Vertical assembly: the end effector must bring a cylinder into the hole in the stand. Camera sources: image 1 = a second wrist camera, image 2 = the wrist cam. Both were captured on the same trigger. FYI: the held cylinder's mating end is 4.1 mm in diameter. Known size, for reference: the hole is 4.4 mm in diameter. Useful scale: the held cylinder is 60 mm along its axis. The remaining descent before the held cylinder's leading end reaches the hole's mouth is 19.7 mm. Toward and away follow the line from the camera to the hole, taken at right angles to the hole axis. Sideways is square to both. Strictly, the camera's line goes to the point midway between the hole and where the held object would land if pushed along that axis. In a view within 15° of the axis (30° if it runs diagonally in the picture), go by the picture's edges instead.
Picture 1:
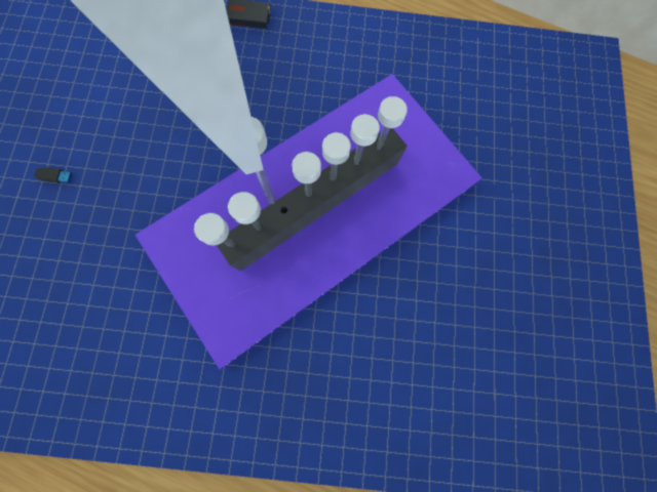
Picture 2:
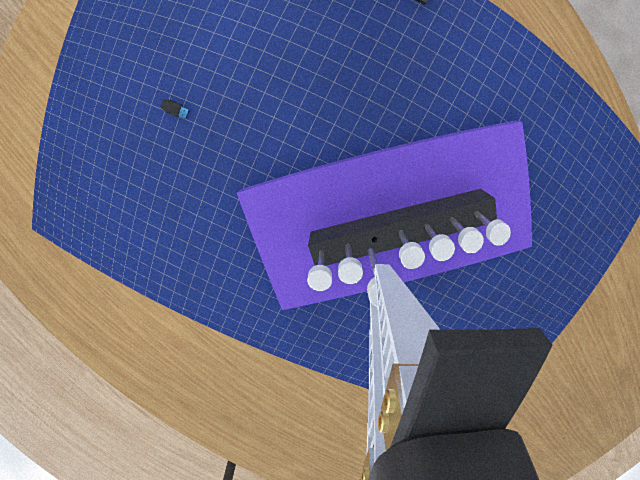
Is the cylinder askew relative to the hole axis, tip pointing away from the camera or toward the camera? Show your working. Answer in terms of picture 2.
Tip at (370, 251)
20 mm back along its center line: (374, 263)
If it were straight, that would be at (374, 265)
The difference has a component of 2.6 px toward the camera
At about 1.54 px/mm, that's 2.6 / 1.54 = 1.7 mm
Its rear end leans asin(1.7 / 20) = 5° that way, so its tip points away from the camera
Final answer: Away

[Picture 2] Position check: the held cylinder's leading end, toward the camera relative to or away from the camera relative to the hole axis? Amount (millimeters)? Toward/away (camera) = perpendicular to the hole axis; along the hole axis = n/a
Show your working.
Picture 2: tip at (370, 251), hole at (374, 239)
Picture 1: tip at (271, 200), hole at (283, 210)
Let g be the gap along the axis, d the offset away from picture 2's camera, and s the offset to the right in picture 2
s ≈ -4.3 mm
In picture 2 it looks 6.4 mm out along the axis: 0.4 g + 0.91 d + 0.02 s = 6.4
In picture 1 it looks 6.8 mm out along the axis: 0.33 g - 0.9 d + 0.27 s = 6.8
Solving: g = 19.8 mm, d = -1.6 mm
Final answer: Toward, 1.6 mm
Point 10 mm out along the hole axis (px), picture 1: (282, 204)
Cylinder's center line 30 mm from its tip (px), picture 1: (260, 173)
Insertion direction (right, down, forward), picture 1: [-0.03, 0.20, 0.98]
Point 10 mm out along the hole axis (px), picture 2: (376, 245)
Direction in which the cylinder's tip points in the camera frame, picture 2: [0.04, -0.31, 0.95]
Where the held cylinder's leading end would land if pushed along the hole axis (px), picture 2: (368, 239)
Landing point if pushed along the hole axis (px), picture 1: (276, 211)
